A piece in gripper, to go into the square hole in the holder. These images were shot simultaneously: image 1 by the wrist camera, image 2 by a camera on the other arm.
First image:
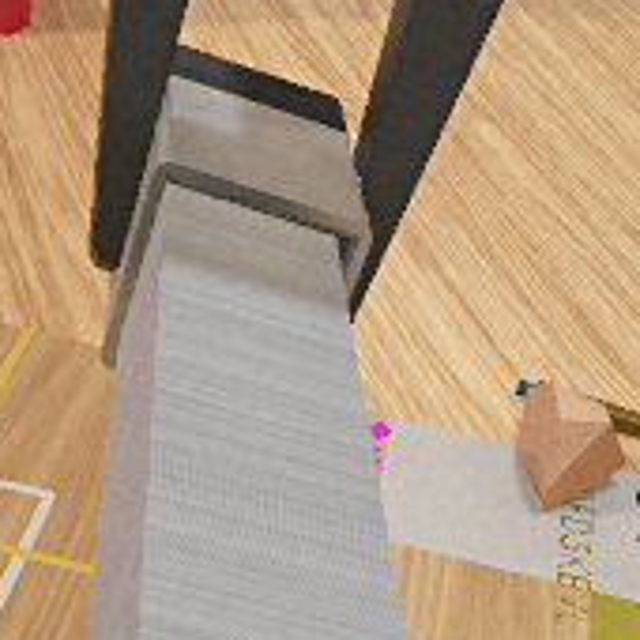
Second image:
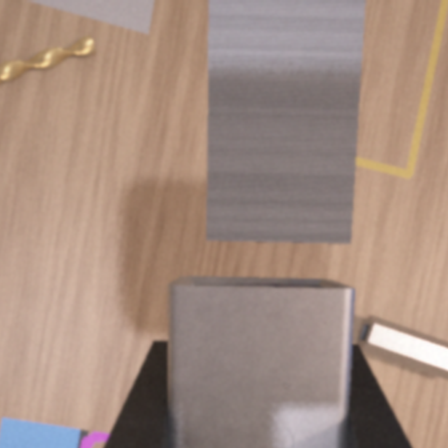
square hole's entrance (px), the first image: (232, 298)
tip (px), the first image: (224, 291)
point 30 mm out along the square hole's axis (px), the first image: (236, 405)
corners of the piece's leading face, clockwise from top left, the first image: (166, 182), (335, 236), (277, 390), (118, 343)
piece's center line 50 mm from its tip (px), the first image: (228, 494)
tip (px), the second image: (274, 242)
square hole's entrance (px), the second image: (258, 281)
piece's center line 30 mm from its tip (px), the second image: (280, 45)
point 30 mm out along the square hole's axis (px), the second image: (263, 95)
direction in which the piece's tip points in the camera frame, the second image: [-0.02, 0.98, 0.22]
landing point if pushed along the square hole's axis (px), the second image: (273, 283)
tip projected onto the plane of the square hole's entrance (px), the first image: (223, 270)

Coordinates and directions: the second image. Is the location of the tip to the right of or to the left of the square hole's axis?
right

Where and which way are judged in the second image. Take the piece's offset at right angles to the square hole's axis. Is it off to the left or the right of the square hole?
right

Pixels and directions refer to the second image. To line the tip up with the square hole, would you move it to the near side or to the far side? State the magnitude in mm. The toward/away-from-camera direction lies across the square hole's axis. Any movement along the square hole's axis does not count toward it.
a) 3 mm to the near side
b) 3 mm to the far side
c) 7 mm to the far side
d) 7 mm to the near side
b

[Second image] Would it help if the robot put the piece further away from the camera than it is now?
Yes
